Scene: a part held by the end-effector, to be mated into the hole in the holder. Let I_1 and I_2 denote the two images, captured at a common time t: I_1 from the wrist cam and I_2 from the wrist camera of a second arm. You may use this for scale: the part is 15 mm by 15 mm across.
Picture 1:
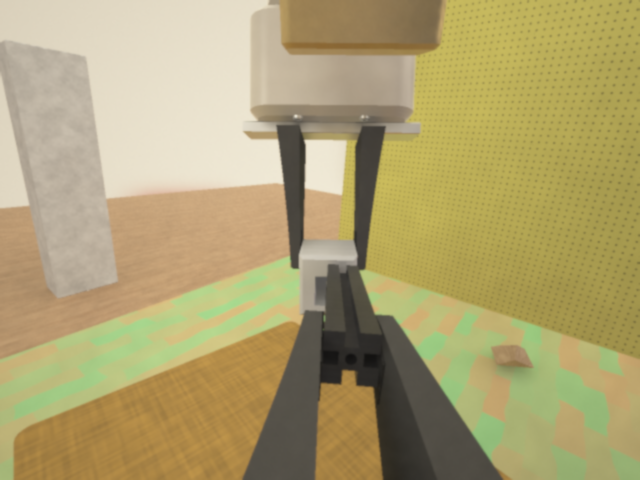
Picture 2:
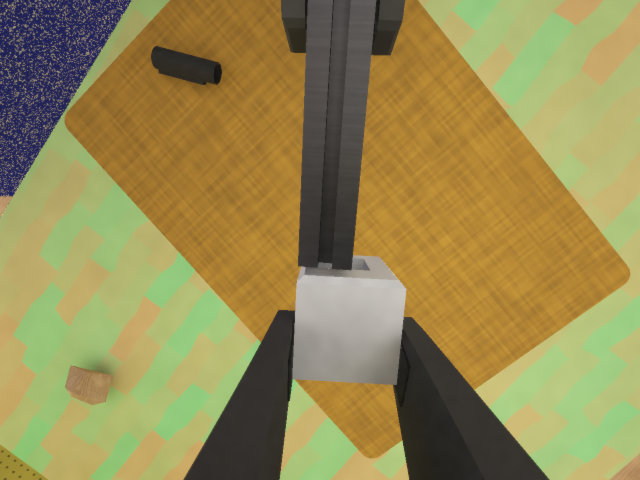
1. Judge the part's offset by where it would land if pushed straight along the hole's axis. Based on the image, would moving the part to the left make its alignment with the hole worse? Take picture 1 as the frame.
No
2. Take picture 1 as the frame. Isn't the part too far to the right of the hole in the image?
Yes
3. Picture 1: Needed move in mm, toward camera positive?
-8.0 mm
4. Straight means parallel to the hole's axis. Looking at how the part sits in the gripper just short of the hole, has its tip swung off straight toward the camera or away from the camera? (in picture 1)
Its tip has swung 7.9° away from the camera.
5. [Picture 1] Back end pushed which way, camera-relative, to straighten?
Away from the camera.
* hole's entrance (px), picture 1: (330, 291)
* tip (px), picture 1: (341, 279)
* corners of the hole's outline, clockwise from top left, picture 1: (314, 276), (347, 277), (346, 306), (314, 305)
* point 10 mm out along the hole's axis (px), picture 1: (330, 300)
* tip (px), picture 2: (325, 258)
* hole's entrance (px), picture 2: (341, 262)
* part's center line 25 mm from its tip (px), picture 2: (331, 174)
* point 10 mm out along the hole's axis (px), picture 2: (343, 232)
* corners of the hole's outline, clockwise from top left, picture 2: (316, 255), (363, 258), (370, 270), (315, 267)
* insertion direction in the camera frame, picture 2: [-0.05, 0.99, 0.16]
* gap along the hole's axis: 2.8 mm
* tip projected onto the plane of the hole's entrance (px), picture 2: (325, 268)
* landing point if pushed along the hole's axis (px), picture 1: (341, 277)
